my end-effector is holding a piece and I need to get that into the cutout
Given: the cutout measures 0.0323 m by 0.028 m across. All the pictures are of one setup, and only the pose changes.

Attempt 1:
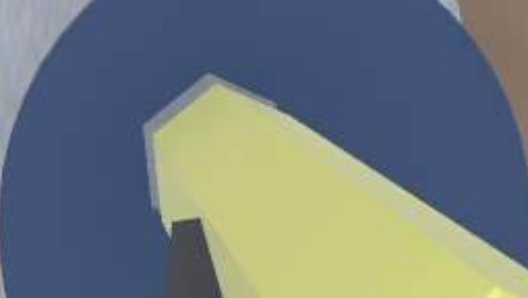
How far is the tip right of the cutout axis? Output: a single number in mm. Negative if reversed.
0
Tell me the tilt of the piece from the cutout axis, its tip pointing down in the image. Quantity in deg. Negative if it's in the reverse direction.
0
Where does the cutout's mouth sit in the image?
[218, 158]
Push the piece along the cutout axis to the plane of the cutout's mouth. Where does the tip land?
[218, 158]

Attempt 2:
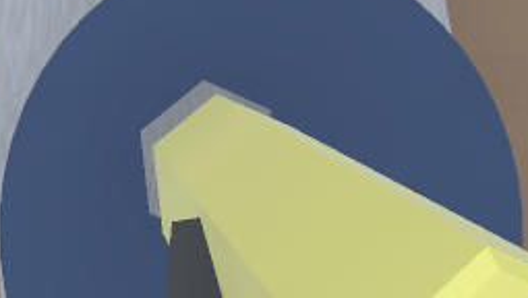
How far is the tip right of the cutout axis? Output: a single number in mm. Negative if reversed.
0
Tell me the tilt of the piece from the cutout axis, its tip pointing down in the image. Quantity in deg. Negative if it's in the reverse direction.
0
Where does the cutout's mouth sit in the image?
[214, 163]
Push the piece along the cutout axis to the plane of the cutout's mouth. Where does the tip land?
[214, 165]

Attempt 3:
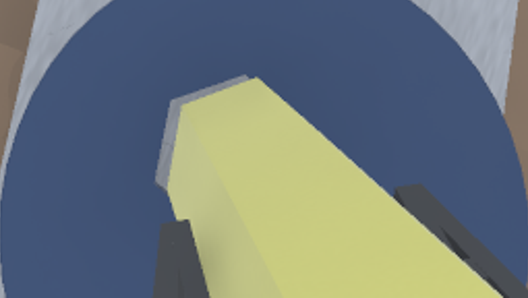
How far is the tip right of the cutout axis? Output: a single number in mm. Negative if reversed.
0
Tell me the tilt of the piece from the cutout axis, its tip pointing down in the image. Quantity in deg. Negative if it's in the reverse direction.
-2
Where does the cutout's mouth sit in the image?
[230, 156]
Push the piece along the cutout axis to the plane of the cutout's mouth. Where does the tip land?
[232, 145]

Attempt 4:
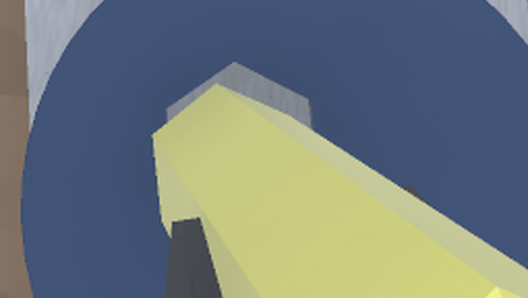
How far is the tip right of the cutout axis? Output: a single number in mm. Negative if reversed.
-3
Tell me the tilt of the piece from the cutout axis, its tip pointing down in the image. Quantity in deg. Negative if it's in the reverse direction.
-2
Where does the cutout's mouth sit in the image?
[241, 149]
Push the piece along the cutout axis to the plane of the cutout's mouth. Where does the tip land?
[224, 162]

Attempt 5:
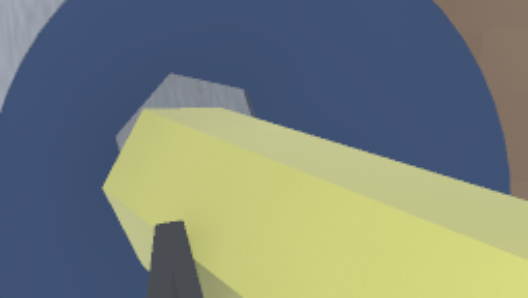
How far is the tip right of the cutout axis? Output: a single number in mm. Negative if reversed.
-5
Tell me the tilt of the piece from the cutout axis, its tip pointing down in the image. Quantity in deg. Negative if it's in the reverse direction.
3
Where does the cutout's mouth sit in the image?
[194, 153]
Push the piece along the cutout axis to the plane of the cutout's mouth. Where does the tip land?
[171, 168]

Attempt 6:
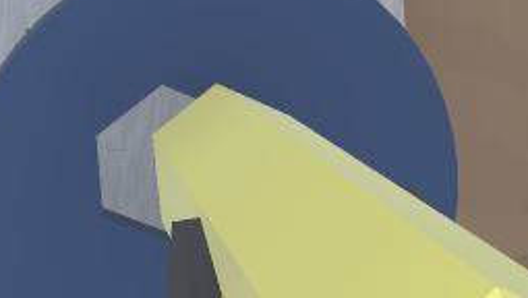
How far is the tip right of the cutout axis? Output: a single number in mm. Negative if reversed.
8
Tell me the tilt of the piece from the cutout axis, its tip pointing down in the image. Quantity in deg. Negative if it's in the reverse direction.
10
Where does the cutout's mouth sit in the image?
[168, 164]
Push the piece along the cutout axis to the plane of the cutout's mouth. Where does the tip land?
[207, 141]

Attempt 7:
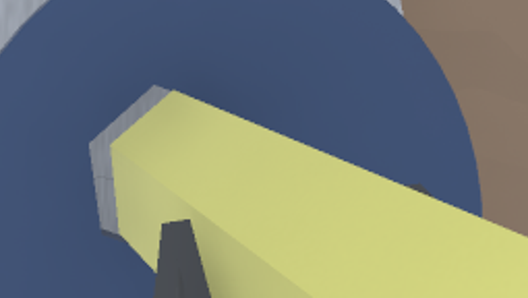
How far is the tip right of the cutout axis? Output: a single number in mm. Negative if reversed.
2
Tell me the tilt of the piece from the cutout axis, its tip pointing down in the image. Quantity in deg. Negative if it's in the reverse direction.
1
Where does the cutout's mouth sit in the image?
[168, 172]
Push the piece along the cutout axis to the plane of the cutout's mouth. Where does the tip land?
[178, 171]
